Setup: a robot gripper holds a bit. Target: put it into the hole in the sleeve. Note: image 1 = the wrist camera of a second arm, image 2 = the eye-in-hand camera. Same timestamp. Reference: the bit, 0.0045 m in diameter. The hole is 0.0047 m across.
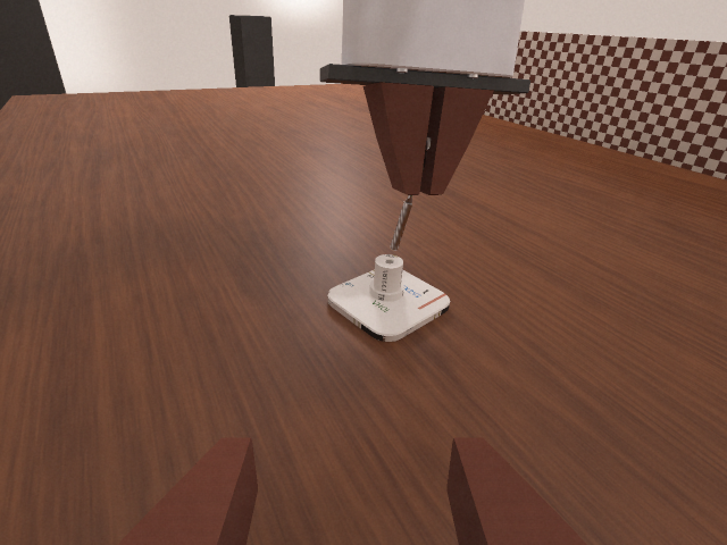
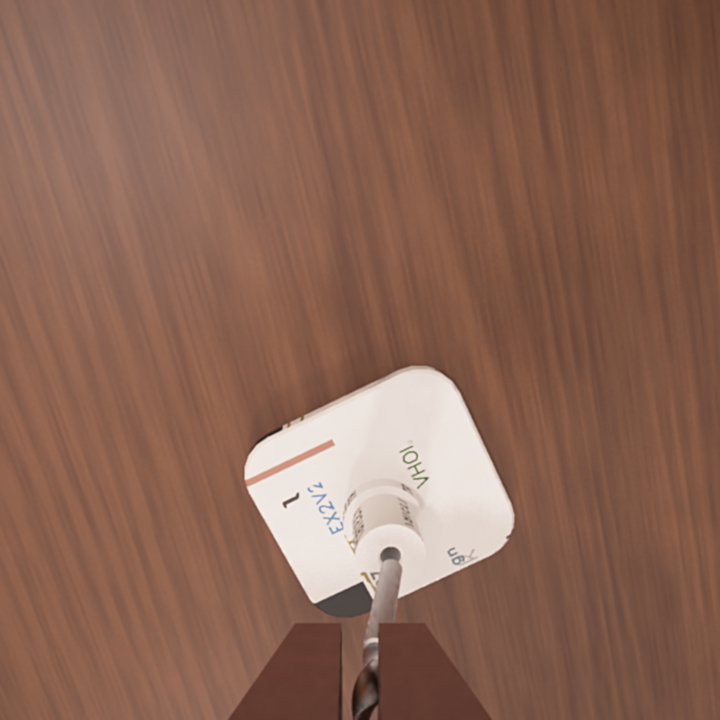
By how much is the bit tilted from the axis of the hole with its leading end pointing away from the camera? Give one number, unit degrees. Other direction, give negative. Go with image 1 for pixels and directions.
-4
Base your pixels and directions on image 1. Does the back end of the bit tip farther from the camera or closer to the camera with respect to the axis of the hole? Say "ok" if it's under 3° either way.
farther
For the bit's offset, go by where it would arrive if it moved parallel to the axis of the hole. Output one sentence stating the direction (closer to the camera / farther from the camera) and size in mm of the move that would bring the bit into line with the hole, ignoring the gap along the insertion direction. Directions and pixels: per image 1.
Move it 2.2 mm farther from the camera.
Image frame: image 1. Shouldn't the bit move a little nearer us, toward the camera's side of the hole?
No
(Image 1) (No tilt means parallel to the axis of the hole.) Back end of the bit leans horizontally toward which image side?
Right
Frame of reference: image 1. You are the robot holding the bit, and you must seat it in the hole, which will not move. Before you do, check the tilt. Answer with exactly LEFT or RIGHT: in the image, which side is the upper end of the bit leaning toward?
RIGHT
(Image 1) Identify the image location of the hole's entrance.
(389, 261)
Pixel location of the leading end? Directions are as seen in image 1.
(393, 248)
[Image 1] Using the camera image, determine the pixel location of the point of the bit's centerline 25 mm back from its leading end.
(407, 205)
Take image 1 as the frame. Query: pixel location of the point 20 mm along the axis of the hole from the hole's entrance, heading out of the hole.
(392, 228)
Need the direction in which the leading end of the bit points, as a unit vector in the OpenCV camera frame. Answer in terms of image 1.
[-0.23, 0.86, 0.46]
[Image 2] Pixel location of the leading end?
(391, 568)
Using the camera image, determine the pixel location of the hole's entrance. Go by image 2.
(390, 557)
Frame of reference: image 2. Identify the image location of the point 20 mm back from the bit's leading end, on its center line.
(380, 626)
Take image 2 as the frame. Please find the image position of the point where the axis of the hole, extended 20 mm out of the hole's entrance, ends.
(402, 610)
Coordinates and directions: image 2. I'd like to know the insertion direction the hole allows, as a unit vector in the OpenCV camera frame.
[-0.06, -0.22, 0.97]
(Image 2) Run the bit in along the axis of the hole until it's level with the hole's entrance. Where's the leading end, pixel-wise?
(387, 546)
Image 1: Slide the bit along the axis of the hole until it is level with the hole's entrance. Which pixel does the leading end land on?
(392, 263)
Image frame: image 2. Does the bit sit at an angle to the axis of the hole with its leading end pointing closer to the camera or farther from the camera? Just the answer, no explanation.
farther
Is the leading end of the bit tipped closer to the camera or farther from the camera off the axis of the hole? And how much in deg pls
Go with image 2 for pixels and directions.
3° farther
